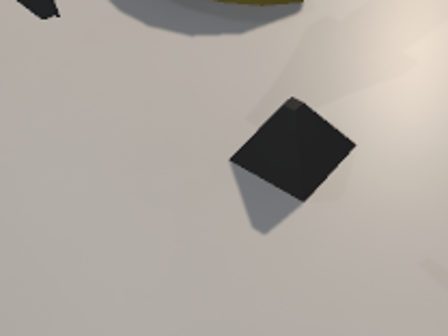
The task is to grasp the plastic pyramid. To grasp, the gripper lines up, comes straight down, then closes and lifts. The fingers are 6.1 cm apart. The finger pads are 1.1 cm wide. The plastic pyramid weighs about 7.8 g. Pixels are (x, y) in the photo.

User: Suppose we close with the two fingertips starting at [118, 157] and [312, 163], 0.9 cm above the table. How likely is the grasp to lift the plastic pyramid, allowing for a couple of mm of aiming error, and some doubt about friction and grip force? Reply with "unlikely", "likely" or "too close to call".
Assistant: unlikely
